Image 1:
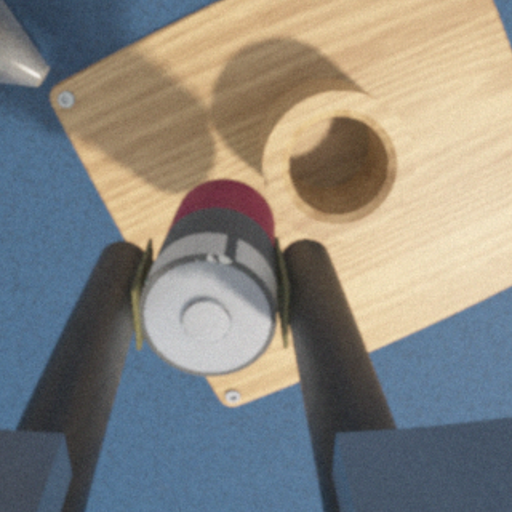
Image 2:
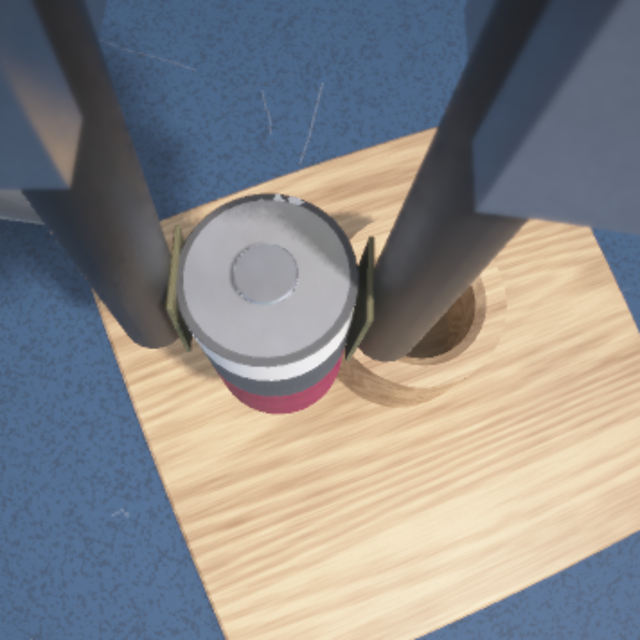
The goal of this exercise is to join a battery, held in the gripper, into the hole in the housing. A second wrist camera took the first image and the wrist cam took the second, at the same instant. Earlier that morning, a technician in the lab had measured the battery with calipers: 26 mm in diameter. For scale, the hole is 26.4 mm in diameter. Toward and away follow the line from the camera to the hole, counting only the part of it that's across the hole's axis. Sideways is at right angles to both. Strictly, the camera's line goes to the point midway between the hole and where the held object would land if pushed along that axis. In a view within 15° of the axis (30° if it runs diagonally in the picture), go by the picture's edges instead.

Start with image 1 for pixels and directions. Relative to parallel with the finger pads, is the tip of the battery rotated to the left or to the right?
right
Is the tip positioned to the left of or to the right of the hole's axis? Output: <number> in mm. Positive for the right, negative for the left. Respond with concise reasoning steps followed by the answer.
Tip at [224, 226], hole at [340, 168]
Gap along the axis ≈ 2.0 mm
Pushed straight in, it lands at [224, 223]
Its miss has a component of 125.3 px to the left
Scale that way ≈ 3.88 px/mm
Offset = 125.3 / 3.88 = 32.3 mm
Answer: -32.3
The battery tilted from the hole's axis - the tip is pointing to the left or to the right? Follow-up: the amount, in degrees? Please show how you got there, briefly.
Tip at [224, 226]
50 mm back along its center line: [206, 319]
If it were straight, that would be at [218, 318]
The difference has a component of 11.6 px to the left
At about 5.38 px/mm, that's 11.6 / 5.38 = 2.2 mm
Its tail end leans asin(2.2 / 50) = 3° that way, so its tip points to the right
Answer: 3° right
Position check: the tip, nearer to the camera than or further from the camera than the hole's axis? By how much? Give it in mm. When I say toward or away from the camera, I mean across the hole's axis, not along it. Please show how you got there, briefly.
Image 1: tip at [224, 226], hole at [340, 168]
Image 2: tip at [279, 352], hole at [419, 297]
Let g be the gap along the axis, d the offset away from image 1's camera, and s the offset to the right in image 1
s ≈ -32.3 mm
In image 1 it looks -3.0 mm out along the axis: 0.29 g + 0.9 d + 0.33 s = -3.0
In image 2 it looks -25.6 mm out along the axis: 0.35 g - 0.67 d + 0.65 s = -25.6
Solving: g = 1.9 mm, d = 7.9 mm
Answer: 7.9 mm further
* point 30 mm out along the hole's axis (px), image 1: [362, 203]
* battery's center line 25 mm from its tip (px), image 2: [273, 321]
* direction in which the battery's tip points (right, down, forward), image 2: [0.02, 0.10, 0.99]
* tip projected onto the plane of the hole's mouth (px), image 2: [279, 354]
